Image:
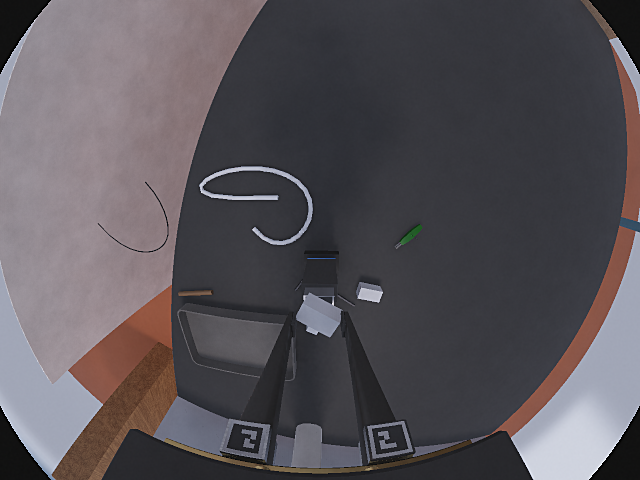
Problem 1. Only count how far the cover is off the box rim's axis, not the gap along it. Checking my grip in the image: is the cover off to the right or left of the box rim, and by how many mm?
Right, 3 mm
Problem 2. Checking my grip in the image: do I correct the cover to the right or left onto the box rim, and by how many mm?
Left, 3 mm
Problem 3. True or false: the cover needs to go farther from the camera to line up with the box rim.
True
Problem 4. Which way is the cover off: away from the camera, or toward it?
toward
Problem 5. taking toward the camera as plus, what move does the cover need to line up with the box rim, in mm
-3 mm
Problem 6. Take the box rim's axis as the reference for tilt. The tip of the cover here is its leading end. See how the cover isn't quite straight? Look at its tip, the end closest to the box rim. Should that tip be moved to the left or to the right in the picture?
Left
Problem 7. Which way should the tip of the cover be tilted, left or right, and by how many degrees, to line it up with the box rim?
Left, 11 degrees
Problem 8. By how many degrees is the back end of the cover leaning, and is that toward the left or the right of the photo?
11°, toward the left.
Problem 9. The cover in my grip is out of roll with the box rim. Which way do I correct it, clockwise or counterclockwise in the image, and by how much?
Counterclockwise, by 25°.
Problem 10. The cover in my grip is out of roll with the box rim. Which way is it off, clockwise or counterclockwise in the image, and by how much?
Clockwise, by 25°.
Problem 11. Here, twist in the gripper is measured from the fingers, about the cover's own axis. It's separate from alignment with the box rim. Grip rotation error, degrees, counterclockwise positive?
-26°
